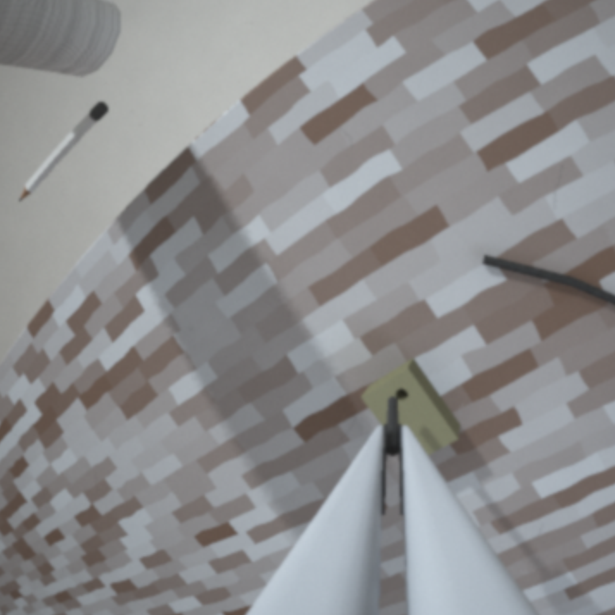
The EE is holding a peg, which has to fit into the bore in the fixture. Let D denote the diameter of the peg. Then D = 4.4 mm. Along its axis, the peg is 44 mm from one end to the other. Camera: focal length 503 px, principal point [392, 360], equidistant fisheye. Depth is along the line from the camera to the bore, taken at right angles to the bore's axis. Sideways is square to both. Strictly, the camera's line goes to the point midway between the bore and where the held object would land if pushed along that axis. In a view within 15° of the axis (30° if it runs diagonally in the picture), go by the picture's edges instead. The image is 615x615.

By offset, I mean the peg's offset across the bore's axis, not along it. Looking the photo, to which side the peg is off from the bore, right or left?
Left
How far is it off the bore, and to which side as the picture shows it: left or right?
2.1 mm to the left
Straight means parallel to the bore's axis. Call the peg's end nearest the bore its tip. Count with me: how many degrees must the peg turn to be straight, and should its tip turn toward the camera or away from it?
5 degrees, toward the camera.
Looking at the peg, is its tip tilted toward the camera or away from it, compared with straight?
away
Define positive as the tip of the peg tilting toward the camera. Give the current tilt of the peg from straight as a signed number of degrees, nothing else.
-5
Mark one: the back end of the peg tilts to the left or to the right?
right
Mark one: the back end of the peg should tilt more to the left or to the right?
left
